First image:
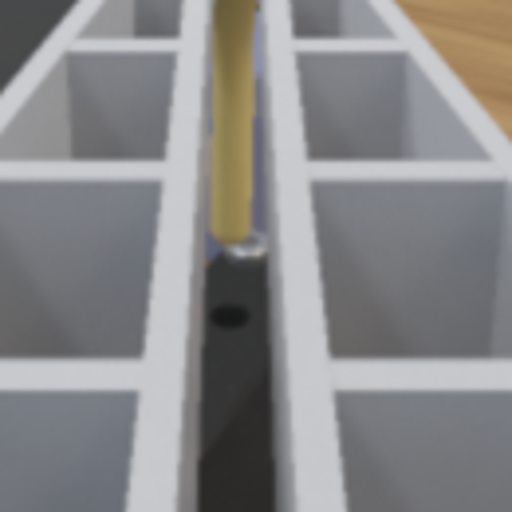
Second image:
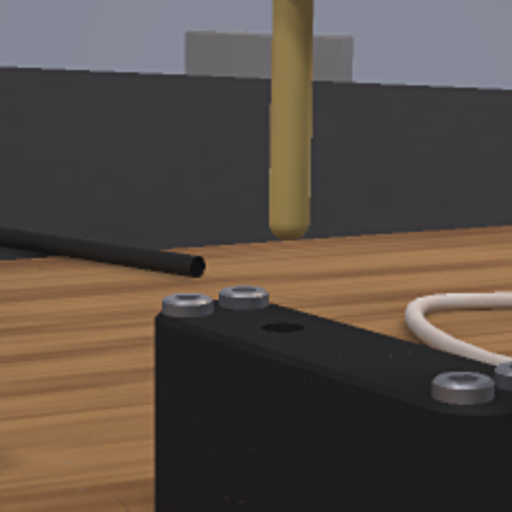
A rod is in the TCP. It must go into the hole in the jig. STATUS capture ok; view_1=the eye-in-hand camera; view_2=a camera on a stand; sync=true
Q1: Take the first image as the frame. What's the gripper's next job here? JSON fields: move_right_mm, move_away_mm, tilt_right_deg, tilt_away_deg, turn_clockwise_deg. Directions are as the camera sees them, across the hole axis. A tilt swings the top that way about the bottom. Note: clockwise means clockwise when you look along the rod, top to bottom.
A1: {"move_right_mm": -0.1, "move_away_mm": 0.7, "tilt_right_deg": -2, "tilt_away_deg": 0, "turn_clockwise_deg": 0}
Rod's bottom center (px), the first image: [230, 242]
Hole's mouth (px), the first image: [230, 316]
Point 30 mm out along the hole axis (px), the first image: [227, 79]
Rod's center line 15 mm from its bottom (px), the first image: [232, 122]
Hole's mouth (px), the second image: [282, 327]
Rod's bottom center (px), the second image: [288, 240]
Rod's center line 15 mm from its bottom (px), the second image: [291, 107]
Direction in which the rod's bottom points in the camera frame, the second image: [-0.02, 1.00, 0.07]
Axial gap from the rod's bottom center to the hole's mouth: 10.1 mm
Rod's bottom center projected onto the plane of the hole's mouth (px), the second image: [288, 328]
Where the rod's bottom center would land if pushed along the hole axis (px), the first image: [230, 319]

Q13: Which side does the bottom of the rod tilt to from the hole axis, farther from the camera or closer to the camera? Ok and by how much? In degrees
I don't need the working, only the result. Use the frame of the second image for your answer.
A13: 1.4° closer

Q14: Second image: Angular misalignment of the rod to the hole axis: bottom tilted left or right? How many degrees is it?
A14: 0.6° left
